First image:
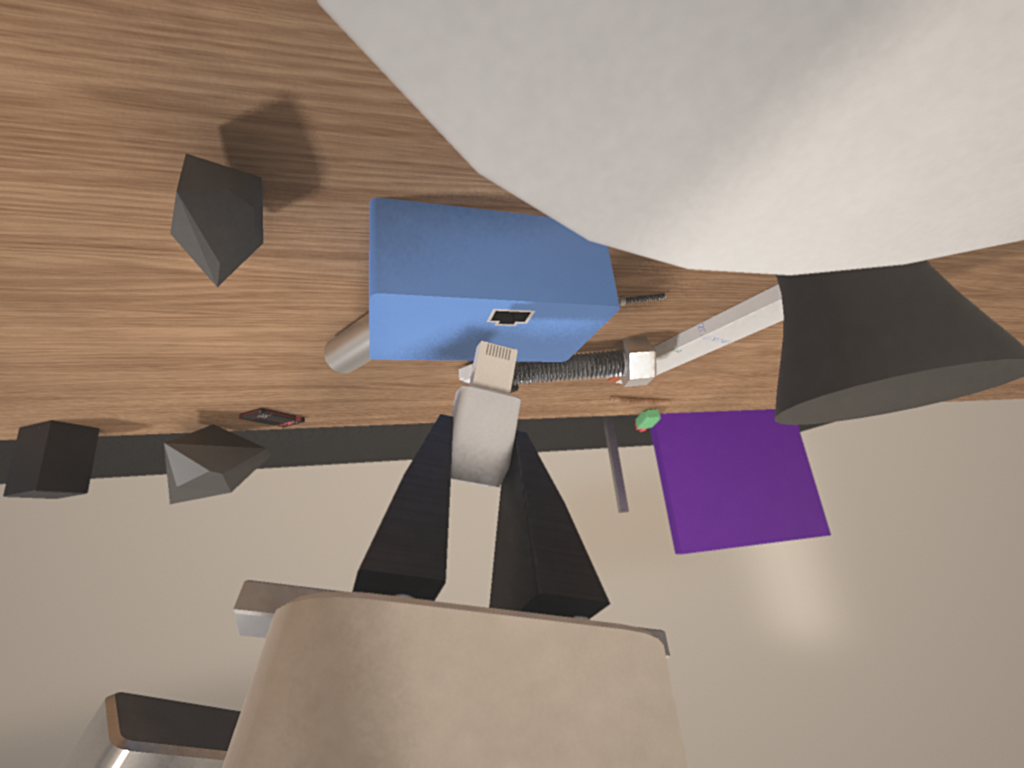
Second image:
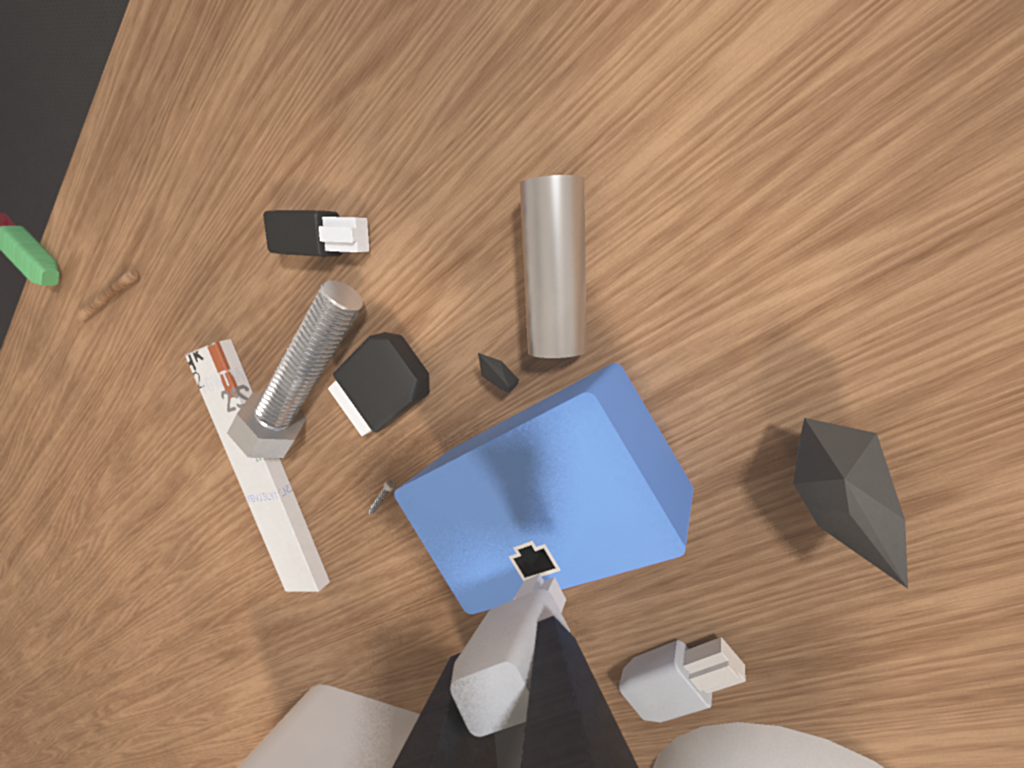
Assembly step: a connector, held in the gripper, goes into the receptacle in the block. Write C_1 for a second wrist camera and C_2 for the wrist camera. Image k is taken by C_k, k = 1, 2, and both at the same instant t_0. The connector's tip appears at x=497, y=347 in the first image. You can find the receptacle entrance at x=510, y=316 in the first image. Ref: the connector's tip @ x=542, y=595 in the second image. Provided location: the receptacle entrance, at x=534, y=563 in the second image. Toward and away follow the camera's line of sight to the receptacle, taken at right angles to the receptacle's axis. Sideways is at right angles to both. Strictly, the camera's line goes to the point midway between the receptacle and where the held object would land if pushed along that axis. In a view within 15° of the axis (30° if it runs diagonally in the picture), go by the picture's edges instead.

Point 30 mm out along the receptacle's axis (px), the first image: x=520, y=403
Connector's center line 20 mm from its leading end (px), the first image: x=485, y=410
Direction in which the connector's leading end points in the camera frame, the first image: [0.17, -0.95, 0.24]
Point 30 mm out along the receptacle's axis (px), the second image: x=489, y=637
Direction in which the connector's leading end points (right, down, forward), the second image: [0.28, -0.03, 0.96]
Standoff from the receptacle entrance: 12.8 mm
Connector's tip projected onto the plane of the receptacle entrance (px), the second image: x=557, y=566
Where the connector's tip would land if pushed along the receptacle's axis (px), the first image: x=493, y=311
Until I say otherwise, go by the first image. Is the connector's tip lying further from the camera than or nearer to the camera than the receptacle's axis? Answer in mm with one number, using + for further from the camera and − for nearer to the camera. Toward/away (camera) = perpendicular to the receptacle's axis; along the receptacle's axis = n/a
-5.0
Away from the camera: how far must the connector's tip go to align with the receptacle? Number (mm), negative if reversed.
5.0
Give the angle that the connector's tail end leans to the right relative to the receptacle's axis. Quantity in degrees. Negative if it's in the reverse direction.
-16
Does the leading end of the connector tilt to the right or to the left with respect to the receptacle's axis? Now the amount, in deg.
16° right
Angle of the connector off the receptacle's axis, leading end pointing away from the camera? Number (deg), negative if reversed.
-4
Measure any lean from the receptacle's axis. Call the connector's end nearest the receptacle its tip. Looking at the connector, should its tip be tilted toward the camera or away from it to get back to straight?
away
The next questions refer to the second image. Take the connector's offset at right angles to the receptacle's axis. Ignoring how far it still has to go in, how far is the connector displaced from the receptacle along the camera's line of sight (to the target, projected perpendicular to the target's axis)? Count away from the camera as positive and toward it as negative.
-3.8 mm
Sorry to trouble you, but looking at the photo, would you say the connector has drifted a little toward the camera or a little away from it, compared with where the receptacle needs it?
toward
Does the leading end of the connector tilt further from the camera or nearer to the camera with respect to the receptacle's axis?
Further
